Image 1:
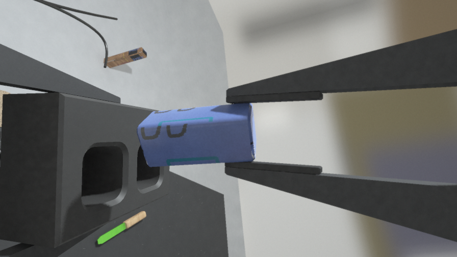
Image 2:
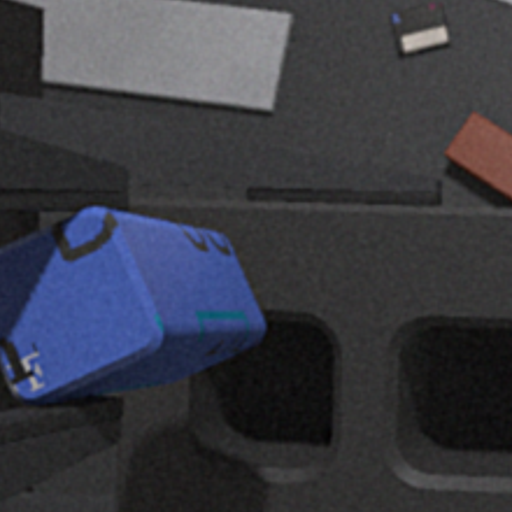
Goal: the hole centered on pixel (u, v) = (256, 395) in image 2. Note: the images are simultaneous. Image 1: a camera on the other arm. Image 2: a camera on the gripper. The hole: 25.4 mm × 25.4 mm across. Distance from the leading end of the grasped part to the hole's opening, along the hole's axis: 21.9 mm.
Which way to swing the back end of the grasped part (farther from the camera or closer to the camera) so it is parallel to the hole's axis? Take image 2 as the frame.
farther
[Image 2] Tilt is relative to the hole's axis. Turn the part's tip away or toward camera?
toward
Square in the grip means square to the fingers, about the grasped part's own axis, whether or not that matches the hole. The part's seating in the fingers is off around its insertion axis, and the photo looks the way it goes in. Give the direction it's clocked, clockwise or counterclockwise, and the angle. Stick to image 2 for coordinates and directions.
counterclockwise, 27°
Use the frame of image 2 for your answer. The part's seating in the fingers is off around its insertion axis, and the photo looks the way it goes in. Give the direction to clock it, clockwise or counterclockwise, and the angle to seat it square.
clockwise, 27°
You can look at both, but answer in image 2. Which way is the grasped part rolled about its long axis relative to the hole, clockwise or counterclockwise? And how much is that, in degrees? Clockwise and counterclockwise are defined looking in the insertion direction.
counterclockwise, 27°
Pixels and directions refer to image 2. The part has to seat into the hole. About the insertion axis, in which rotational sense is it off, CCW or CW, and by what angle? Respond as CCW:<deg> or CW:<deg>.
CCW:27
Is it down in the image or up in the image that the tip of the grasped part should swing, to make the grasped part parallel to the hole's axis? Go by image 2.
up
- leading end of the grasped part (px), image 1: (150, 138)
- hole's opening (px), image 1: (108, 174)
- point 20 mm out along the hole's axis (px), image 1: (148, 177)
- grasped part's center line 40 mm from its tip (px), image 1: (245, 131)
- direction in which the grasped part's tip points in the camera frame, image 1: [-0.98, 0.08, 0.17]
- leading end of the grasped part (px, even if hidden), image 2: (191, 307)
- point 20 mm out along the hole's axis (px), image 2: (208, 416)
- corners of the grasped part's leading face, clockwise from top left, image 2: (118, 281), (220, 234), (265, 334), (162, 381)
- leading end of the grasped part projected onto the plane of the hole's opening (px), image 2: (246, 296)
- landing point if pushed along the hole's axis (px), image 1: (105, 137)
